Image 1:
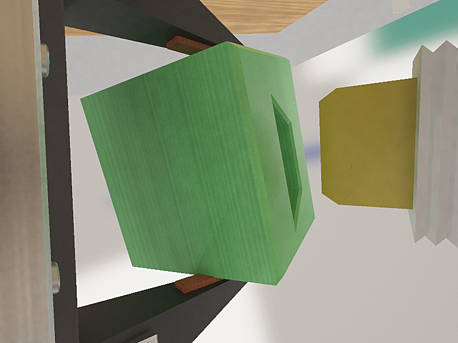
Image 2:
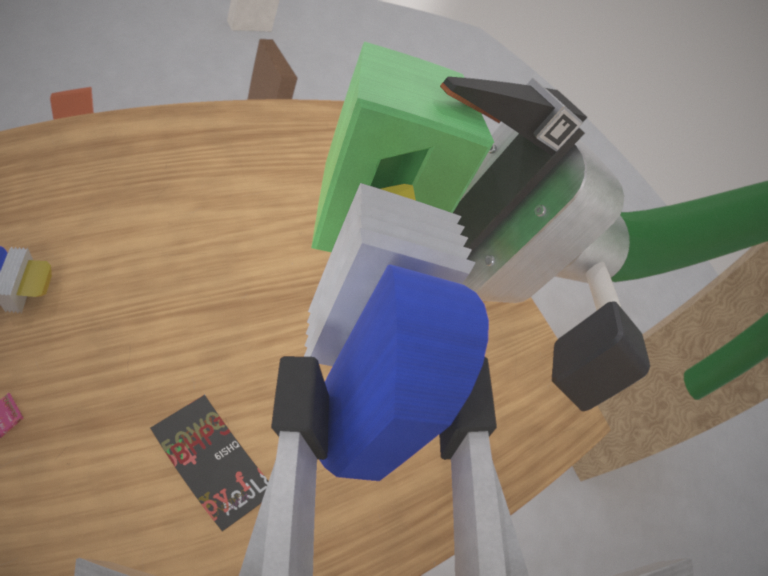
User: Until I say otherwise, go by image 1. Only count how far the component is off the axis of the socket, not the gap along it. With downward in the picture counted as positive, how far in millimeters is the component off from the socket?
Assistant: -3.3 mm
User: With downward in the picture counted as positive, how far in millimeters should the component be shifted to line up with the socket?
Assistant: +3.3 mm
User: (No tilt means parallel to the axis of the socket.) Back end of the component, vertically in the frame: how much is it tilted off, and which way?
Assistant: 5.6°, down
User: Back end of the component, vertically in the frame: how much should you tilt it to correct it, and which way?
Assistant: 5.6°, up
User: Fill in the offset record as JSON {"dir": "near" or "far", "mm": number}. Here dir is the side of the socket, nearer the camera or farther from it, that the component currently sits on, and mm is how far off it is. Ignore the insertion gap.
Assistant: {"dir": "far", "mm": 3.3}
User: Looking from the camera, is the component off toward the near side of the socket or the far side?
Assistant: Far side
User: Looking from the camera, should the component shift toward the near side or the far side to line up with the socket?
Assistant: Near side
